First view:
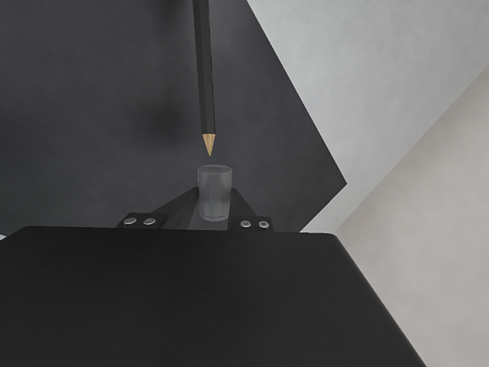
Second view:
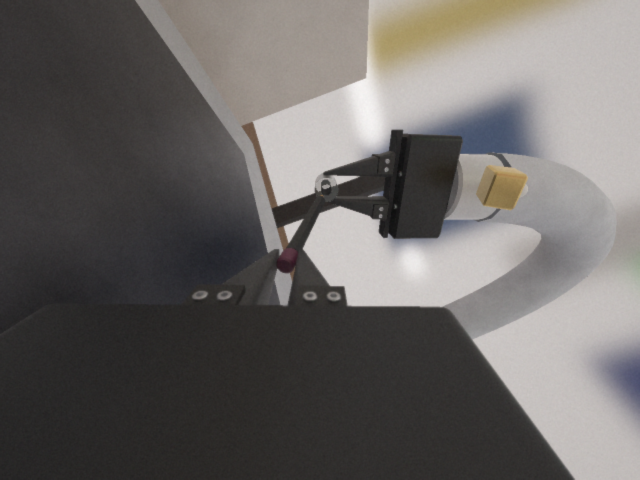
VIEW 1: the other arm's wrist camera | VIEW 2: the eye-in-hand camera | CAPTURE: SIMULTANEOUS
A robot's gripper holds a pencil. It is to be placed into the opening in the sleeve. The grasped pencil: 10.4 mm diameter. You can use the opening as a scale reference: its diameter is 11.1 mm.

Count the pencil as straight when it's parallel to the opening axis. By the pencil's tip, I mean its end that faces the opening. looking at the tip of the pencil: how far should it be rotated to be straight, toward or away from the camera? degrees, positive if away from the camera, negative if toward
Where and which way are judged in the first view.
+10°
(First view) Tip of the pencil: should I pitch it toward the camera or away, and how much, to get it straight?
Away, 10°
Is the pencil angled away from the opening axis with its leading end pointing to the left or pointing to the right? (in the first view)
Right
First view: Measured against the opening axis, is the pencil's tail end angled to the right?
No
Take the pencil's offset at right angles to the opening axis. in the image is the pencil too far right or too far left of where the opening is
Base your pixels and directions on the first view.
too far left
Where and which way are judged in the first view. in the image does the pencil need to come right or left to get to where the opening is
right
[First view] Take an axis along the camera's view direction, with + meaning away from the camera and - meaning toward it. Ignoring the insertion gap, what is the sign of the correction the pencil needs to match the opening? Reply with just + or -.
-
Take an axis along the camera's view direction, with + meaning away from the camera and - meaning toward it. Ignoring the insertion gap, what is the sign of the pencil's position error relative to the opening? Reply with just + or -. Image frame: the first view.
+
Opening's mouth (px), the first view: [215, 168]
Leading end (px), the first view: [210, 155]
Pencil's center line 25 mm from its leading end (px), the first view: [207, 118]
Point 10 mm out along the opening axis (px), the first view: [215, 154]
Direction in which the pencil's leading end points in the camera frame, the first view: [0.02, 0.98, 0.21]
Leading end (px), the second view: [322, 196]
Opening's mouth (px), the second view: [326, 190]
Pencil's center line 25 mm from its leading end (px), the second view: [318, 204]
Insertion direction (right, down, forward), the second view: [-0.03, -0.43, 0.90]
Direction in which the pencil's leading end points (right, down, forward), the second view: [0.14, -0.48, 0.86]
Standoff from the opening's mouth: 8.5 mm
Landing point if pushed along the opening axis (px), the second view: [322, 194]
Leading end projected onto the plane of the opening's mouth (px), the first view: [210, 167]
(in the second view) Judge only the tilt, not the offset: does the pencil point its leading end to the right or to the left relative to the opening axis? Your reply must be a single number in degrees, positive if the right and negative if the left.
10
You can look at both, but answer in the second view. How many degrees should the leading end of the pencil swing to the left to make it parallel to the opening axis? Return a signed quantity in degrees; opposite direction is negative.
10
